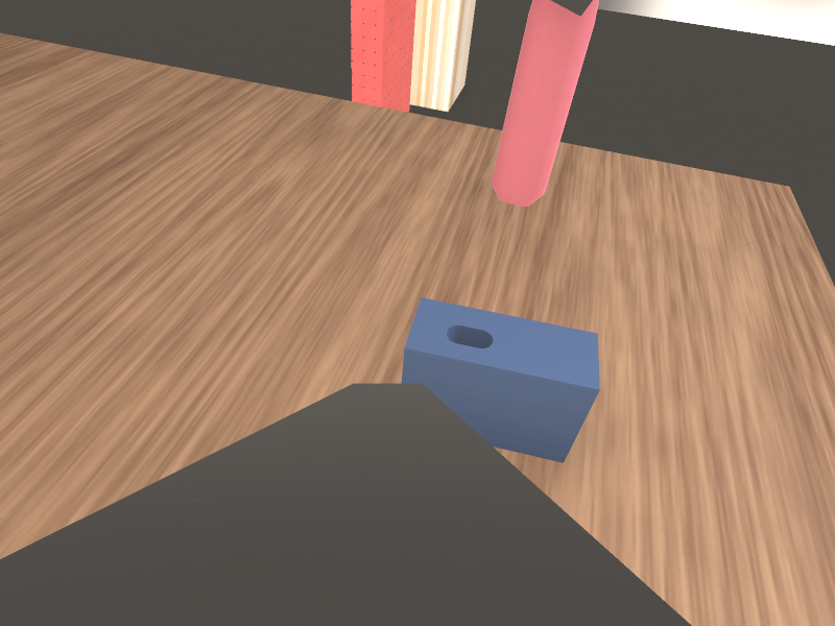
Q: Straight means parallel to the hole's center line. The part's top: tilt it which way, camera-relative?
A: Toward the camera.
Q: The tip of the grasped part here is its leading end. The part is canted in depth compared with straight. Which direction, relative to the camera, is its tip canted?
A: Toward the camera
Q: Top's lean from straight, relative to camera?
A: 7° away from the camera.
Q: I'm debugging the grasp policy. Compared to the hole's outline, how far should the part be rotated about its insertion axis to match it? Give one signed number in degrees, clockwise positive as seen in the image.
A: -5°
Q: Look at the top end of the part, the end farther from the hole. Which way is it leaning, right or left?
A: Right
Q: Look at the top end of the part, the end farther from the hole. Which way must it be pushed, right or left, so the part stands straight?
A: Left
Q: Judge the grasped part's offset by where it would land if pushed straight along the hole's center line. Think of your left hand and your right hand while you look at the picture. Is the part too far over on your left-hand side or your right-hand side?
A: It's too far over on the right-hand side.
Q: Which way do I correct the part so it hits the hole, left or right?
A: left
